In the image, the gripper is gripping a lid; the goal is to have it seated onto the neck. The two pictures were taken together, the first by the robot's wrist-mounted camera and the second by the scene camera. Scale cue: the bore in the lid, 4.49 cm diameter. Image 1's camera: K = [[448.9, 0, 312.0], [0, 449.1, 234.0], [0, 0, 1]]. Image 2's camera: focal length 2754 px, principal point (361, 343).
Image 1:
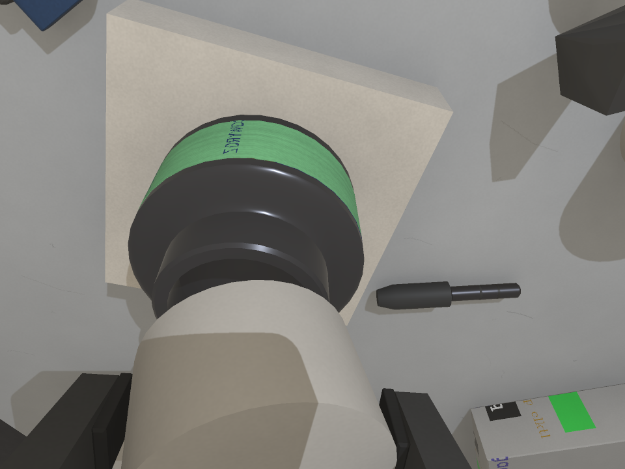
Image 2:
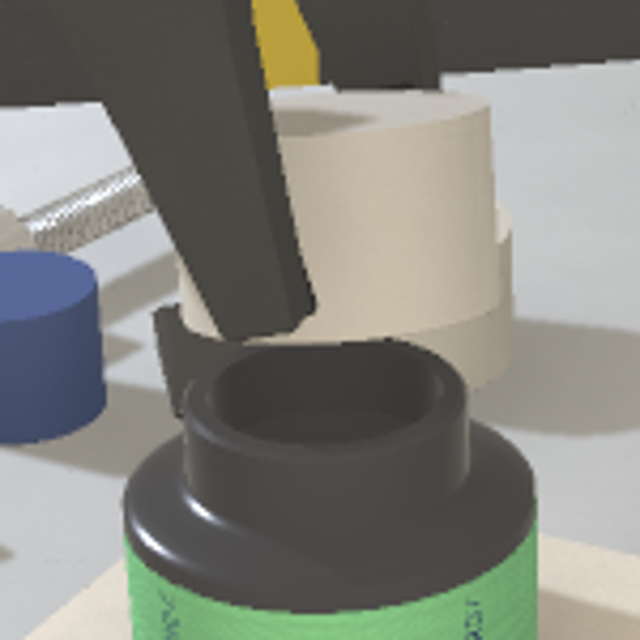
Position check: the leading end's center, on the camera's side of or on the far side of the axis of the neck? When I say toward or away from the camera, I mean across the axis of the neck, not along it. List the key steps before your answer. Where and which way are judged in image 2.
Image 2: leading end at (341, 309), neck at (324, 390)
Image 1: leading end at (247, 363), neck at (241, 313)
Let g be the gap along the axis, d the offset away from image 2's camera, and s the offset to the right in image 2
s ≈ 3.2 mm
In image 2 it looks 12.1 mm out along the axis: 0.9 g + 0.44 d = 12.1
In image 1 it looks 2.8 mm across the axis (right is positive): 0.9 d + 0.43 s = 2.8
Solving: g = 12.7 mm, d = 1.6 mm
Answer: Far side

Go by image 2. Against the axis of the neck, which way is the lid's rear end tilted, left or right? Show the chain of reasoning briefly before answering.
Leading end at (341, 309)
20 mm back along its center line: (332, 178)
If it were straight, that would be at (336, 186)
The difference has a component of 3.8 px left
At about 6.75 px/mm, that's 3.8 / 6.75 = 0.6 mm
Its rear end leans asin(0.6 / 20) = 2° that way, so its leading end points right
Answer: Left

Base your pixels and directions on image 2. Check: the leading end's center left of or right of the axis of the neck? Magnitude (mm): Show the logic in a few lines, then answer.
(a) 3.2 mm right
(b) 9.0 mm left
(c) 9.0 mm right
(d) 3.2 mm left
Leading end at (341, 309), neck at (324, 390)
Gap along the axis ≈ 12.7 mm
Pushed straight on, it lands at (345, 385)
Its miss has a component of 21.0 px right
Scale that way ≈ 6.57 px/mm
Offset = 21.0 / 6.57 = 3.2 mm
Answer: a

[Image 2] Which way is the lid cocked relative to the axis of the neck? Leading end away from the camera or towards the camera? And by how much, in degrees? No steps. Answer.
Towards, 13 degrees
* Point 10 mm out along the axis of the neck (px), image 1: (236, 346)
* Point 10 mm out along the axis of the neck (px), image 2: (321, 331)
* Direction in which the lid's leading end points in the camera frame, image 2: [0.07, 0.98, 0.21]
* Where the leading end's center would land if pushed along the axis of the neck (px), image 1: (252, 320)
